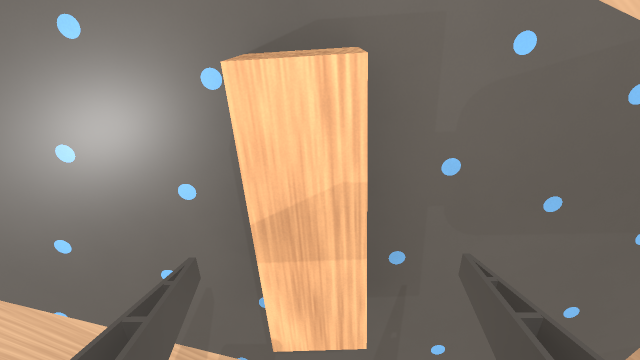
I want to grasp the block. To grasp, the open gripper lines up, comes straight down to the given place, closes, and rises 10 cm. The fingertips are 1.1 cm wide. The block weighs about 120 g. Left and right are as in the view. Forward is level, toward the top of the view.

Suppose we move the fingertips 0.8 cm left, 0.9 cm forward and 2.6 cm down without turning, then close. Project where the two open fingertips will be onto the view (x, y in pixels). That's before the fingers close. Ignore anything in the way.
(197, 214) and (424, 210)

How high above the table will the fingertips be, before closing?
1.4 cm

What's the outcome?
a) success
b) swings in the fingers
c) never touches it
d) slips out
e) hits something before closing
a
